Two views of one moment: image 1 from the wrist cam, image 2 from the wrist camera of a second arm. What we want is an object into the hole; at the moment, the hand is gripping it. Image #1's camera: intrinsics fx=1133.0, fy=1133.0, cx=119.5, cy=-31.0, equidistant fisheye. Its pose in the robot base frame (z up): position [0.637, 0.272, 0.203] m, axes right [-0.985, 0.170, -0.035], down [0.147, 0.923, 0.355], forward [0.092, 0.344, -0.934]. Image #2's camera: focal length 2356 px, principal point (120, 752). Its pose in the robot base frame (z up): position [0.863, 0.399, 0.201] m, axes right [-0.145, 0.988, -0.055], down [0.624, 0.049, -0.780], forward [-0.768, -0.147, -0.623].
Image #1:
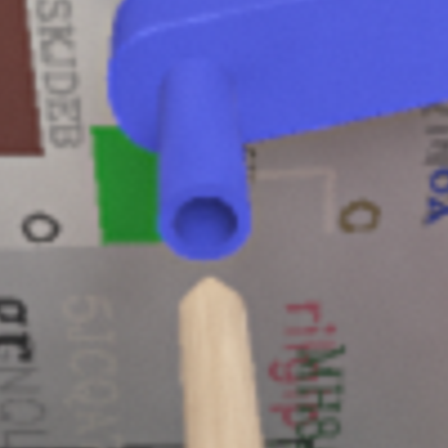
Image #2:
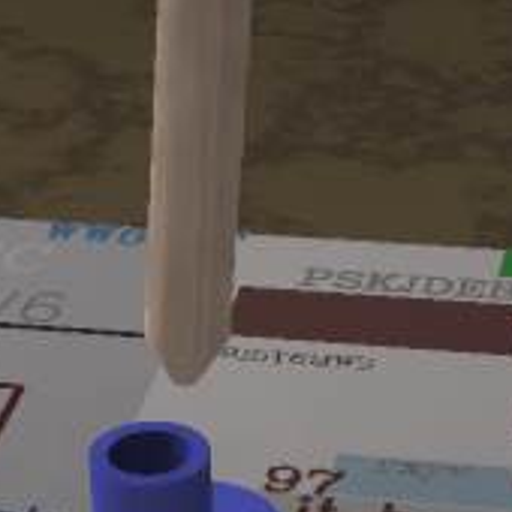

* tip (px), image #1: (209, 285)
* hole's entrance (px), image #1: (205, 223)
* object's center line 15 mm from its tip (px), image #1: (216, 361)
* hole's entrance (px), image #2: (149, 452)
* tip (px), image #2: (184, 379)
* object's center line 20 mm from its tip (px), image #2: (194, 204)
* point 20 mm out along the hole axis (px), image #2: (140, 286)
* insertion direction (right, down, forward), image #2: [0.05, 0.78, 0.62]
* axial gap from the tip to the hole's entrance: 9.3 mm
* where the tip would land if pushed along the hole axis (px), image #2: (187, 455)
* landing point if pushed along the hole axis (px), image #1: (207, 247)
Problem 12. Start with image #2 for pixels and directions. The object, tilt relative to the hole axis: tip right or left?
left
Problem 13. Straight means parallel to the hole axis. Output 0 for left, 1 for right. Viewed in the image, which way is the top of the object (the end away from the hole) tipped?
1
